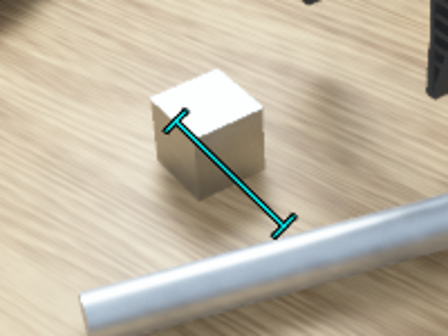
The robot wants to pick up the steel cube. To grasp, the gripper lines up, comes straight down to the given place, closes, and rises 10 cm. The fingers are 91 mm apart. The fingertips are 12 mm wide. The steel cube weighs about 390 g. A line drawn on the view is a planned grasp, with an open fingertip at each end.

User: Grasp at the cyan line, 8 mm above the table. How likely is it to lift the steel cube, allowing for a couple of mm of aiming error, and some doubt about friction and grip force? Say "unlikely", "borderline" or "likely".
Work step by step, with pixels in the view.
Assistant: Open fingertips: [175, 121] and [283, 226]
Way in: clear.
The fingers overlap it by 29 mm from their tips.
Width at the pads: 36 mm
Once gripped, the pads press on it head-on.
Weight: about 390 g
Center of mass: [208, 134], 1 mm horizontally from the middle of where it's gripped
The pads can hold that.
Answer: likely
